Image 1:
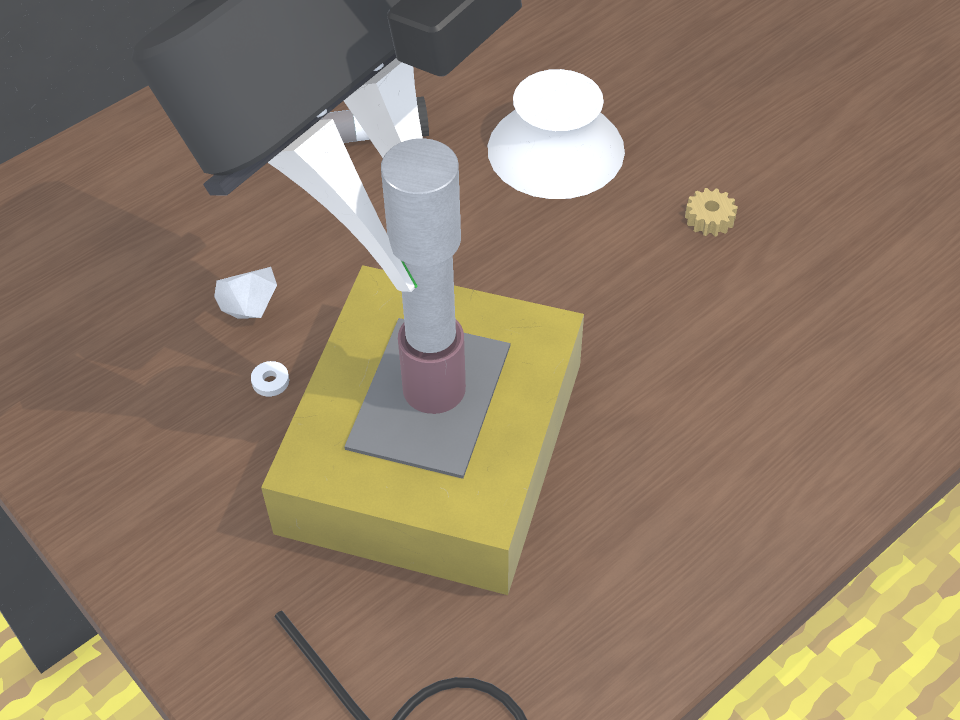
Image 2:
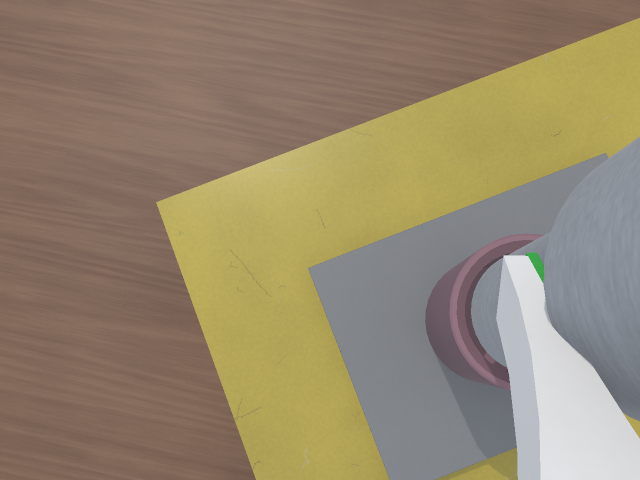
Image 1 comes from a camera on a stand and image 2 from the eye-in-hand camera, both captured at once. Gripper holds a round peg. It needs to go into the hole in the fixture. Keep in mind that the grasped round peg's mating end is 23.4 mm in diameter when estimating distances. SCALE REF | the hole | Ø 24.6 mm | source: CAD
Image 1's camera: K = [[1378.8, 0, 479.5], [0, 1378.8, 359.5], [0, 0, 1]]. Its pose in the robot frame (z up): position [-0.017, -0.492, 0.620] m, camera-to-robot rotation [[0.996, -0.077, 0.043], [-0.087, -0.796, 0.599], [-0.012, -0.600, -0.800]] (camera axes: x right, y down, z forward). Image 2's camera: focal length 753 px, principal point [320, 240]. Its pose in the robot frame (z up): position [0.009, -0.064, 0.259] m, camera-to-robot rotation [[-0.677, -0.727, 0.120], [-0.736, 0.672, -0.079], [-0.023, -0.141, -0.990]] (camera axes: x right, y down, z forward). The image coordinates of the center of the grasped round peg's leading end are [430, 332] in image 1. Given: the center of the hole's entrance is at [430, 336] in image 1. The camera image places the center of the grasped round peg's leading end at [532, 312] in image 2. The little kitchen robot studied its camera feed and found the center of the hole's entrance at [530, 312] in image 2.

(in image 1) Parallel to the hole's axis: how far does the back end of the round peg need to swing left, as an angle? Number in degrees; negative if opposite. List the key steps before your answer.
Tip at [430, 332]
50 mm back along its center line: [426, 262]
If it were straight, that would be at [426, 262]
The difference has a component of 0.0 px right
At about 2.29 px/mm, that's 0.0 / 2.29 = 0.0 mm
Its back end leans asin(0.0 / 50) = 0° that way
So: 0
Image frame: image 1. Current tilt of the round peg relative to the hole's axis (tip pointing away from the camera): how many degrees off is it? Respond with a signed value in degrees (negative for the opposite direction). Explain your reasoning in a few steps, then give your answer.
Tip at [430, 332]
50 mm back along its center line: [426, 262]
If it were straight, that would be at [426, 262]
The difference has a component of 0.0 px towards the camera
At about 1.73 px/mm, that's 0.0 / 1.73 = 0.0 mm
Its back end leans asin(0.0 / 50) = 0° that way
So: 0
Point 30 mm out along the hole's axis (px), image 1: [428, 295]
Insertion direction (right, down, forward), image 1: [0.01, 0.60, 0.80]
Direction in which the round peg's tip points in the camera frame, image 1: [0.01, 0.60, 0.80]
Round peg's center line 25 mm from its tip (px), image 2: [573, 304]
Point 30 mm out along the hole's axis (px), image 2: [579, 303]
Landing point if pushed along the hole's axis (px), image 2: [529, 312]
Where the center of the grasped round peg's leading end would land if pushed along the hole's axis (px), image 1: [430, 335]
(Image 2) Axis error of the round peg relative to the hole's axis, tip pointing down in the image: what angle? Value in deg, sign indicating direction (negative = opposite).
0
